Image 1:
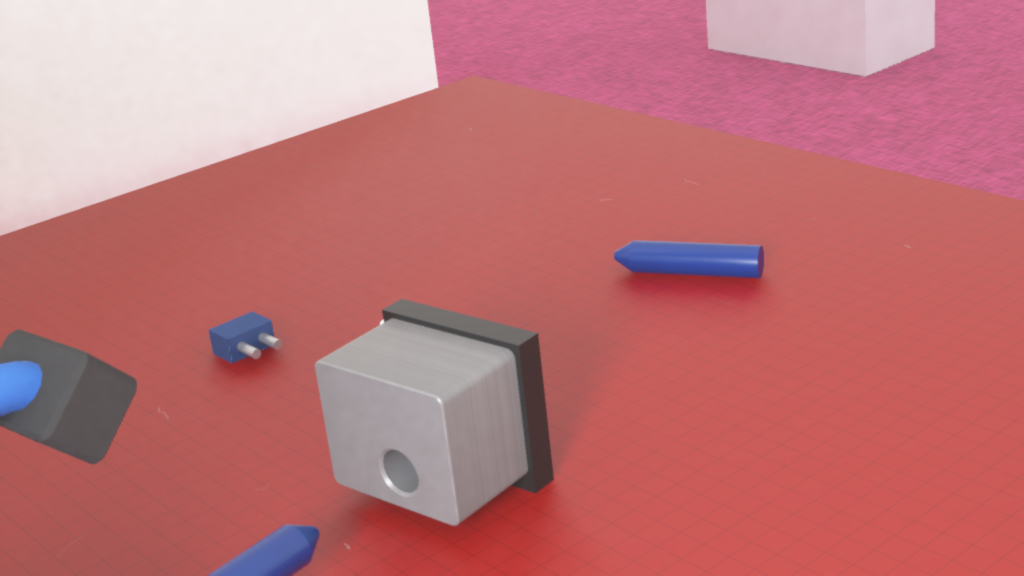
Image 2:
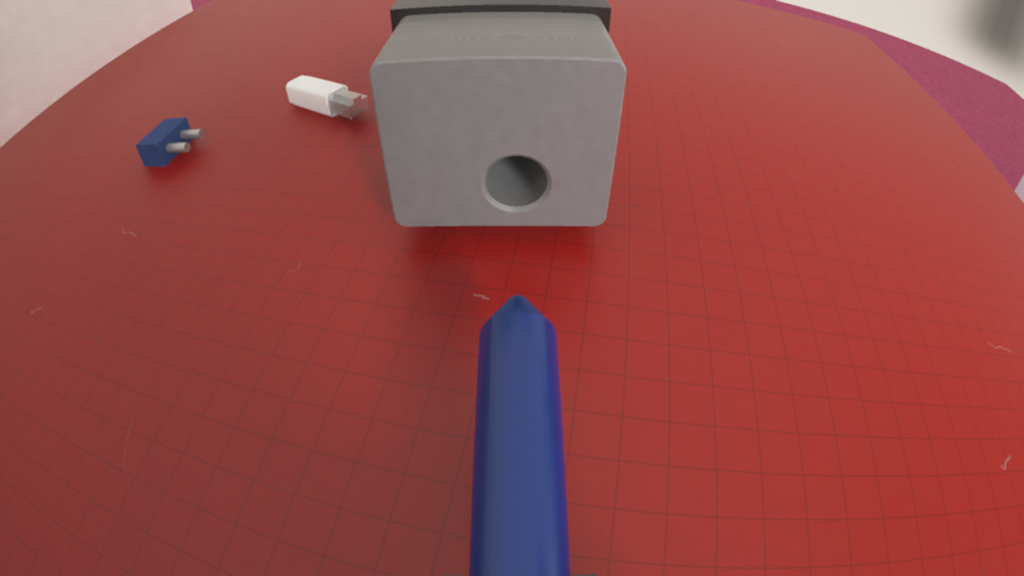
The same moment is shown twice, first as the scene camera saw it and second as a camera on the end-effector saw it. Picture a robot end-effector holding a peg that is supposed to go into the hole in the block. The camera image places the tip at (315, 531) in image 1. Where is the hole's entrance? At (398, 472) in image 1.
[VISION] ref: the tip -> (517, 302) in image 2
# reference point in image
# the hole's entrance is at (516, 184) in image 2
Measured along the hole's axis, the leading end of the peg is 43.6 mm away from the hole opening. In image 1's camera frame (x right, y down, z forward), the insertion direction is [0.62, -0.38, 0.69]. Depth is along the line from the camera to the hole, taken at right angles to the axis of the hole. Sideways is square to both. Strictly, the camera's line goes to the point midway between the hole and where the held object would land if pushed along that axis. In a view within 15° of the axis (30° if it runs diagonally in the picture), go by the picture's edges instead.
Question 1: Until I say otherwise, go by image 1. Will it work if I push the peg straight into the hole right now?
Yes. It's lined up and straight, so slide it straight in.
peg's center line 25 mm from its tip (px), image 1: (262, 567)
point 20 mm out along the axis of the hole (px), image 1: (361, 498)
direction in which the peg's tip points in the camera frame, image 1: [0.62, -0.37, 0.69]
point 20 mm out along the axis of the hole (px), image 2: (516, 230)
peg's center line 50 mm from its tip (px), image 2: (519, 526)
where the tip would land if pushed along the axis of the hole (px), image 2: (516, 186)
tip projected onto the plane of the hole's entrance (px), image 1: (398, 474)
